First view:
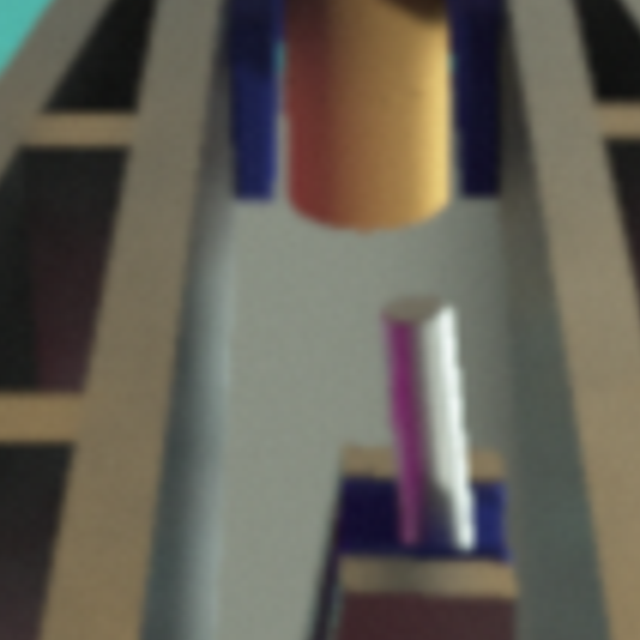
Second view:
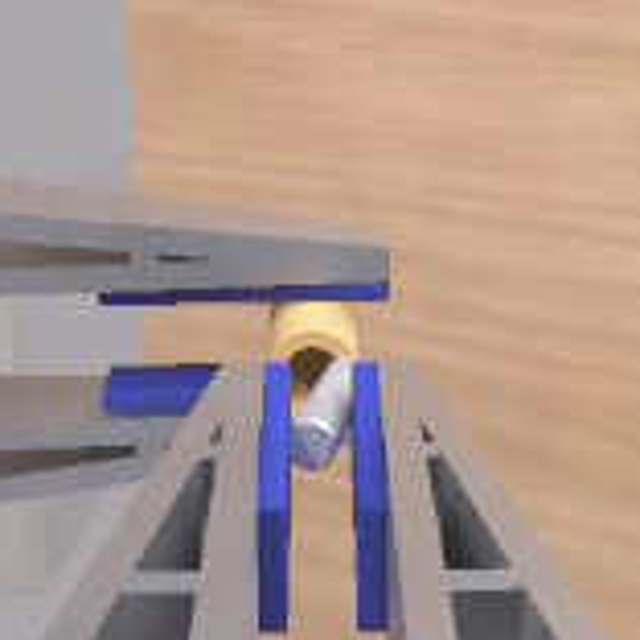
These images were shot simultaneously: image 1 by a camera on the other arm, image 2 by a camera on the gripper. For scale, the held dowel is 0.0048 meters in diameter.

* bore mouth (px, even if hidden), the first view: (367, 194)
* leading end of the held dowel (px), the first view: (413, 307)
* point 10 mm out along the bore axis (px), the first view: (369, 324)
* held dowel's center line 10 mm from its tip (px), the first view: (426, 437)
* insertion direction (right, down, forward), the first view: [-0.02, -0.95, -0.32]
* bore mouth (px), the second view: (312, 376)
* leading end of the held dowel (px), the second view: (348, 377)
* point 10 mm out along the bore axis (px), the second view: (311, 403)
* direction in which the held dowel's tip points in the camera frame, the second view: [0.15, -0.16, 0.98]
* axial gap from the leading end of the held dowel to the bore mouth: 11 mm
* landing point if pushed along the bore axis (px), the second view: (346, 349)
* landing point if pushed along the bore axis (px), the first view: (411, 166)
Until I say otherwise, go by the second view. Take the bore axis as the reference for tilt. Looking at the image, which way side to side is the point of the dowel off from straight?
Right
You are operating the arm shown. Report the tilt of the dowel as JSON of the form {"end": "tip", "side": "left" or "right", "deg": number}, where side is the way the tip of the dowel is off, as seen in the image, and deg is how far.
{"end": "tip", "side": "right", "deg": 7.4}
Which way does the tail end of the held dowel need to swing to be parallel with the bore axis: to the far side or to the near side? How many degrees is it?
4.9° to the far side
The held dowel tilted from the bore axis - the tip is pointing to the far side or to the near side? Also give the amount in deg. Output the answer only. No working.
4.9° to the far side
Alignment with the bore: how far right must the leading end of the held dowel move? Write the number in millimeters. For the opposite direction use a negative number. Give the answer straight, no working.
-4
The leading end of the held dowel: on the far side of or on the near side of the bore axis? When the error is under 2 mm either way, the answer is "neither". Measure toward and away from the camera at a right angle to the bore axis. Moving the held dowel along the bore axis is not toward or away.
near side
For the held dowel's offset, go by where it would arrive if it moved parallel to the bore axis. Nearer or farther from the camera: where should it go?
farther
